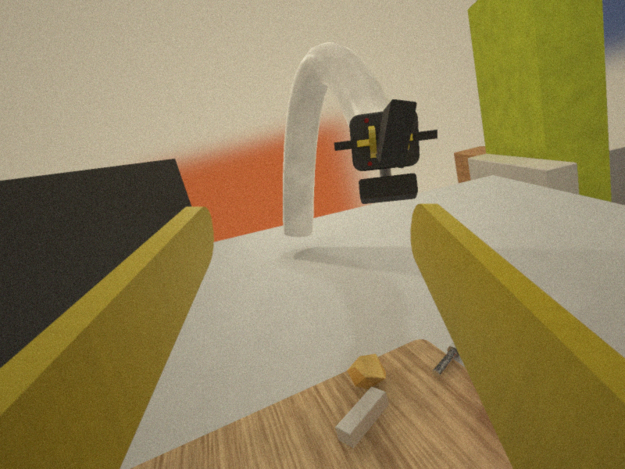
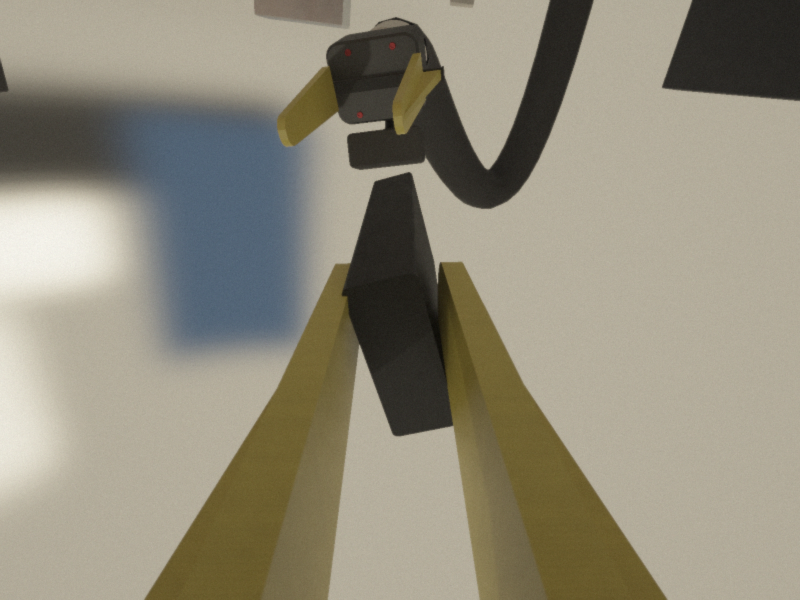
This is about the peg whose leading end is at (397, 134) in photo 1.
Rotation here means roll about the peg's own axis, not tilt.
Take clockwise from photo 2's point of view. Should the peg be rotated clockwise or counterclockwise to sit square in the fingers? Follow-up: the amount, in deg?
clockwise, 14 degrees

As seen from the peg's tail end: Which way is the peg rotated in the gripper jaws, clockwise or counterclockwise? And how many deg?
counterclockwise, 14 degrees

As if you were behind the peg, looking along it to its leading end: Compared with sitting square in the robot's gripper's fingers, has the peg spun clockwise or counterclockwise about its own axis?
counterclockwise

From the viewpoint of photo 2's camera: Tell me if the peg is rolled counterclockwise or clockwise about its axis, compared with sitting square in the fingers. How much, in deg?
counterclockwise, 14 degrees
